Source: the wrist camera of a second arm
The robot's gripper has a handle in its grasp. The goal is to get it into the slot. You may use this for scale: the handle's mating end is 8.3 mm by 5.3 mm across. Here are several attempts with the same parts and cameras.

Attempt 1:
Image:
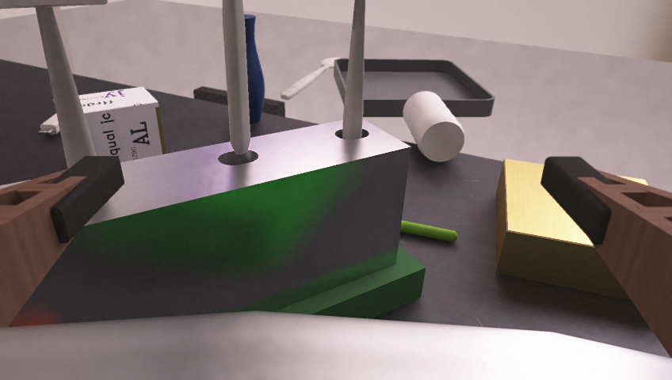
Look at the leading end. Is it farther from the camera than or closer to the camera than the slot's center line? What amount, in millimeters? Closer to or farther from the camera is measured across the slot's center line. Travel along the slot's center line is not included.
Farther, 3 mm

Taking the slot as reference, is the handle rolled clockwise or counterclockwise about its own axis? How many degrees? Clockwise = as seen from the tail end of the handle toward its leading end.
Counterclockwise, 34 degrees

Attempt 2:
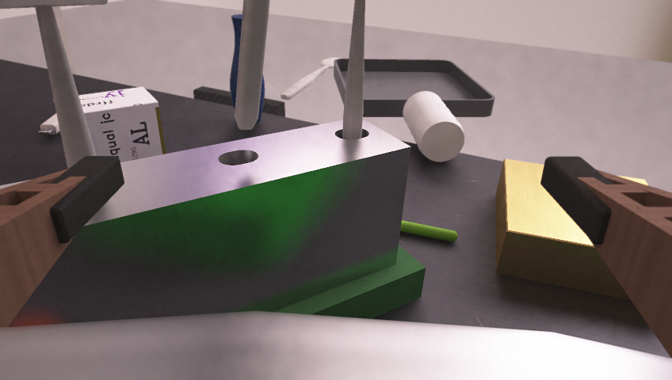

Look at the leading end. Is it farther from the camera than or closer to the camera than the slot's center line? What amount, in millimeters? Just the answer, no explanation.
Farther, 1 mm

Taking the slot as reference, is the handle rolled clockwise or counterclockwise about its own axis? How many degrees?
0 degrees

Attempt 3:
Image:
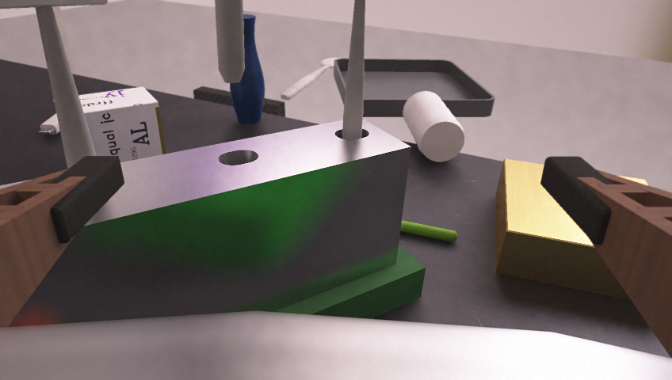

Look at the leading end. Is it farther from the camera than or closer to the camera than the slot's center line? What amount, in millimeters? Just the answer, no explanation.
Closer, 4 mm

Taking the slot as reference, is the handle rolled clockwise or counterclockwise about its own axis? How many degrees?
Clockwise, 1 degree

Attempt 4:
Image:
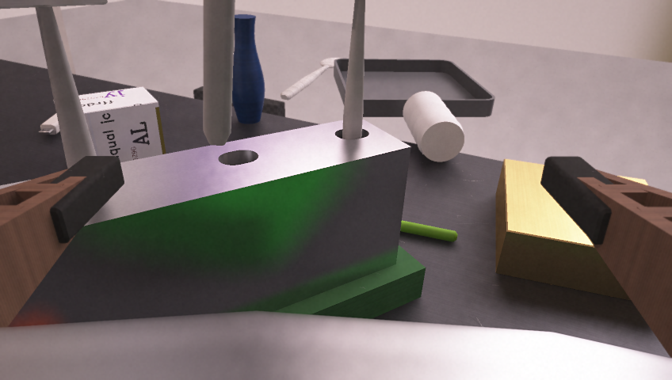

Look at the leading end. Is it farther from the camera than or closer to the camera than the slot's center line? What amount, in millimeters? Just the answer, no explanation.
Closer, 15 mm

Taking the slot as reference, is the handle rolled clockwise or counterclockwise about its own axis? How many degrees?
Clockwise, 24 degrees

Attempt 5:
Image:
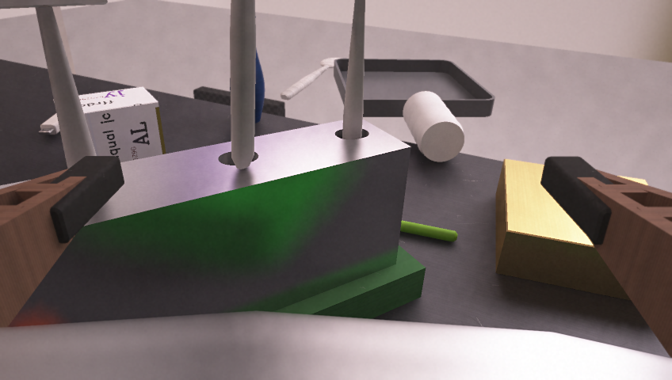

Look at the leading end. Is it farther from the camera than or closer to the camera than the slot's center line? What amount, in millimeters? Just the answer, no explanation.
Closer, 9 mm

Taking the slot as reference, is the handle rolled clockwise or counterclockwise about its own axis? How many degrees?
Counterclockwise, 20 degrees

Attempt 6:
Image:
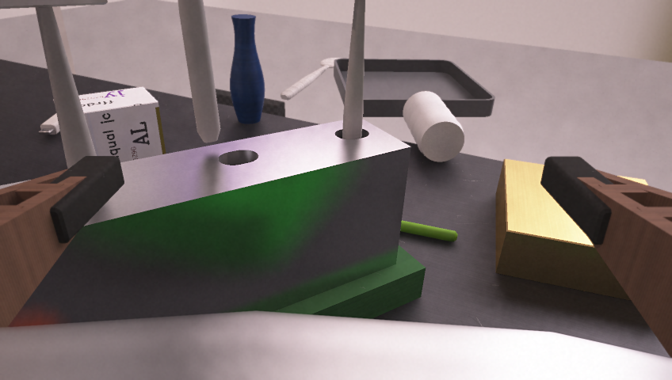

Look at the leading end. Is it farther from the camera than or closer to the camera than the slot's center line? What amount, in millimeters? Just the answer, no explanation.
Farther, 9 mm

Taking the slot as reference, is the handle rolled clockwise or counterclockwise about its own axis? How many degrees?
0 degrees

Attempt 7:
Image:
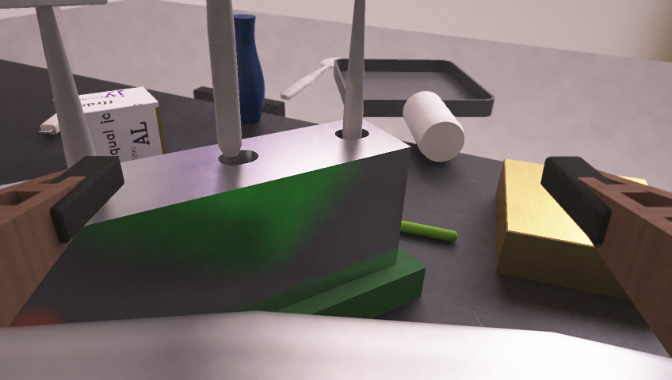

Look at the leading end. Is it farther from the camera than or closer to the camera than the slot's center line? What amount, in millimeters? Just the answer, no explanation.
Farther, 1 mm

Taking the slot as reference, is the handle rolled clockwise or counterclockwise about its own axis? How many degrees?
Clockwise, 15 degrees

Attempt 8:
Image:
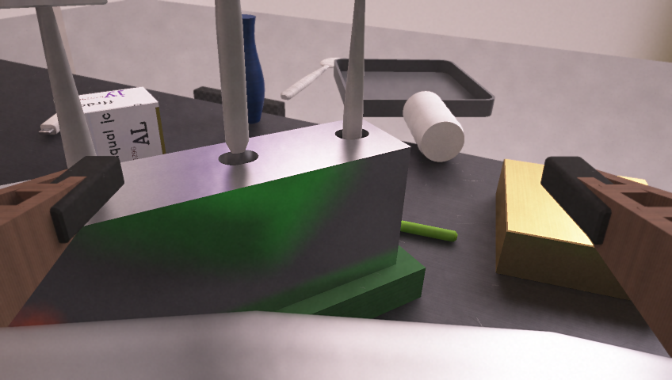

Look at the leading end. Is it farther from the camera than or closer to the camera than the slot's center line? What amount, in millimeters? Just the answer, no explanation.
0 mm

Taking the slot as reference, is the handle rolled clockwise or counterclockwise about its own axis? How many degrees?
0 degrees
